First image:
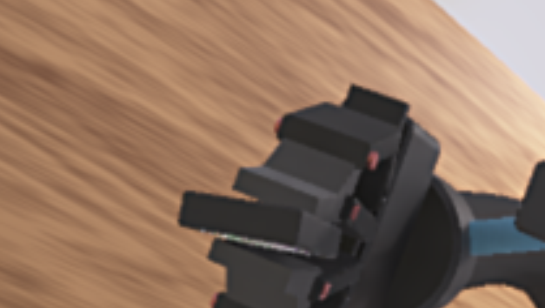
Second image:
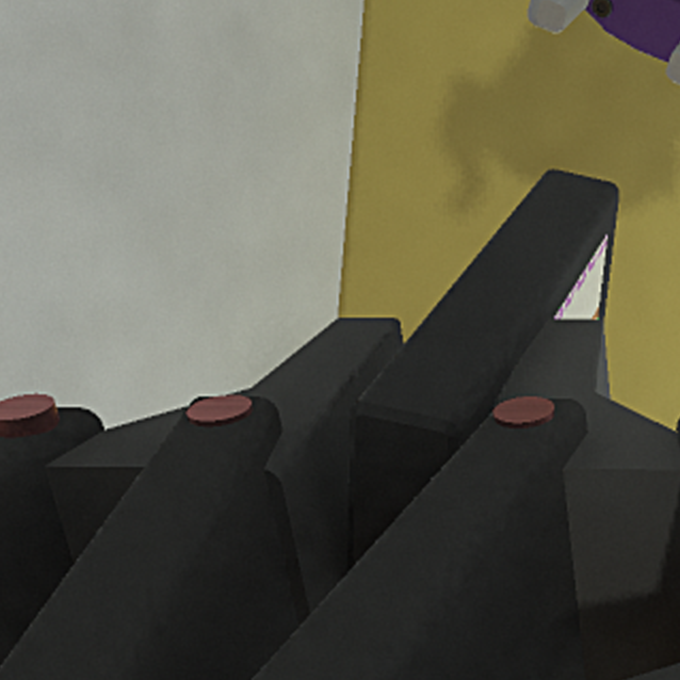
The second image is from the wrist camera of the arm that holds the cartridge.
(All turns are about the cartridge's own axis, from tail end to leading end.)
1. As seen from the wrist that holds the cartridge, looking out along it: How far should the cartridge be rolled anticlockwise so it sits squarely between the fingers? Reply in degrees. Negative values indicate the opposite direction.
12
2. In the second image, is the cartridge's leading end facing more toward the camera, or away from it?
away
